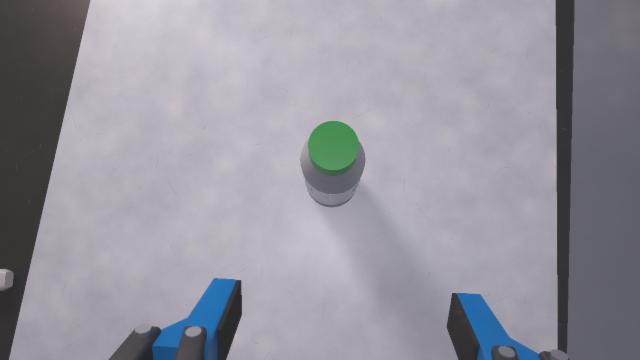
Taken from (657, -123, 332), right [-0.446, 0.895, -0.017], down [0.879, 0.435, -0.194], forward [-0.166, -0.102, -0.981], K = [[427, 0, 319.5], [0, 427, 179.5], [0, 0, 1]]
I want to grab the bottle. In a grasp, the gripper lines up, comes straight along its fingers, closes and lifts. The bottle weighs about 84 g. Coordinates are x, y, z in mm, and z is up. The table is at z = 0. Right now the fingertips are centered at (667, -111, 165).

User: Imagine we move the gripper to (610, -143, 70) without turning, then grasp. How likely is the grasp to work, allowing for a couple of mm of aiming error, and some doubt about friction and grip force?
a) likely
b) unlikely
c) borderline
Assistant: c
